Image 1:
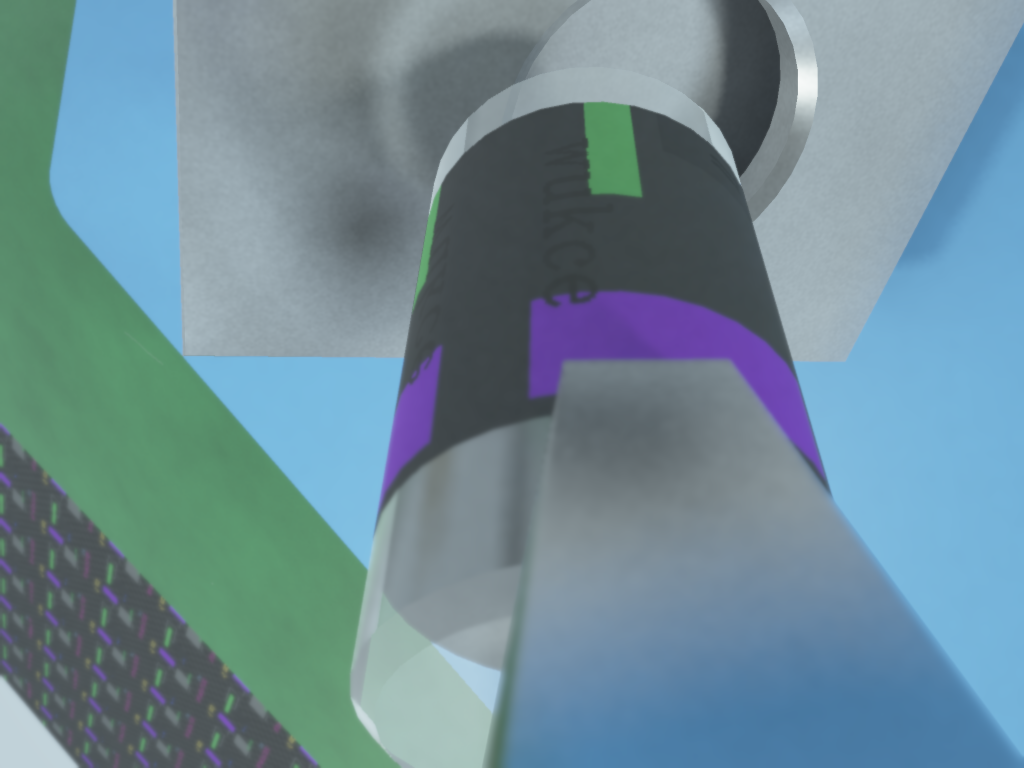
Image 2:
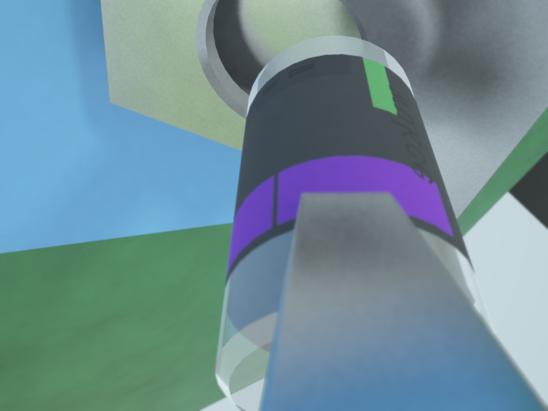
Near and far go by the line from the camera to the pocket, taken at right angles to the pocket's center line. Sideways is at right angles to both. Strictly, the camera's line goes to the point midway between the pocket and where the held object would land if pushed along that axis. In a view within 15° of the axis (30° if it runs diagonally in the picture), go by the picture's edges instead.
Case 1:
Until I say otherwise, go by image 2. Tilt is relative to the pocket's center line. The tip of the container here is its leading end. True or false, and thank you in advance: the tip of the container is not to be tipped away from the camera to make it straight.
True
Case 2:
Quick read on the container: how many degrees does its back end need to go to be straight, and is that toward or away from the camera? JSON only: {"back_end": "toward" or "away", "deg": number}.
{"back_end": "away", "deg": 8.8}
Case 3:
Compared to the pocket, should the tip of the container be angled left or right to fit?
Right.
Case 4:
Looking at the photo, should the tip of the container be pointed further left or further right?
It should be pointed further right.
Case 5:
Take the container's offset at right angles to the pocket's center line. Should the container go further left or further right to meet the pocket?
left
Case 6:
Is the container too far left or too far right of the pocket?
right
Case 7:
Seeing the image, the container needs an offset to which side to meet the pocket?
The left
